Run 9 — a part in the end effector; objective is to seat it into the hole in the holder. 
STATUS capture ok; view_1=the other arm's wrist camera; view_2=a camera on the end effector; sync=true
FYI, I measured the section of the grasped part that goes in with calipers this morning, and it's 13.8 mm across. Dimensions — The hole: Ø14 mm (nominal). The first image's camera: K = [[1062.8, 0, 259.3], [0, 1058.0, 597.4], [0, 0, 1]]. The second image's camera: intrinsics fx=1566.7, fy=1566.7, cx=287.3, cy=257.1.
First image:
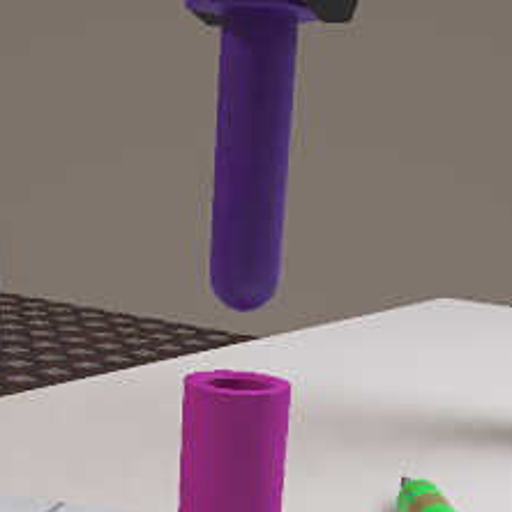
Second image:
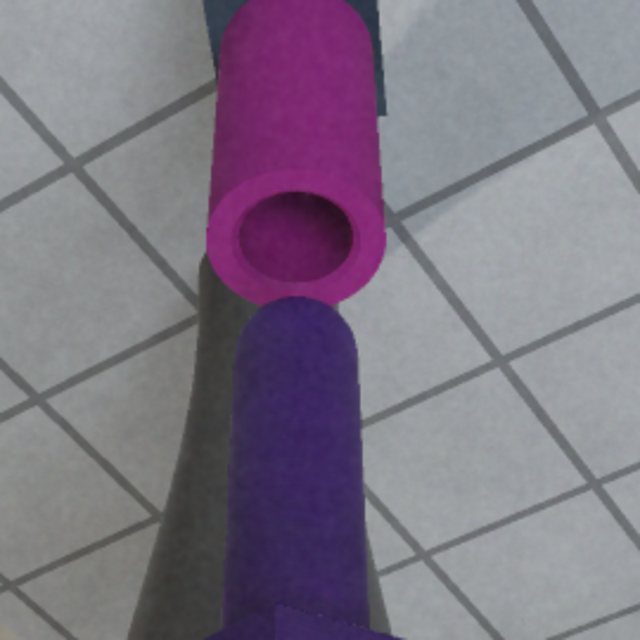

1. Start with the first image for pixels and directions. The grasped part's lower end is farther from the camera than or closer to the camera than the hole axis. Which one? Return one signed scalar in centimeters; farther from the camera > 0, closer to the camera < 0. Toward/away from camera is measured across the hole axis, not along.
0.0
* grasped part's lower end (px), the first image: [242, 310]
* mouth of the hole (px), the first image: [237, 381]
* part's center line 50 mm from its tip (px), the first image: [259, 24]
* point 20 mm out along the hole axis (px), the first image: [244, 279]
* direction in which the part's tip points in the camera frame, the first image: [-0.07, 0.91, 0.40]
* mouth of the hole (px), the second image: [296, 242]
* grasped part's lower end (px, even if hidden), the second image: [296, 317]
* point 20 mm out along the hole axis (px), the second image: [295, 352]
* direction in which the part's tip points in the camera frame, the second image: [0.01, -0.62, 0.78]
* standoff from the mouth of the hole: 1.4 cm
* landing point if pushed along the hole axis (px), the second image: [296, 242]
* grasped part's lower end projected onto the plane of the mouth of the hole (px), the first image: [238, 381]
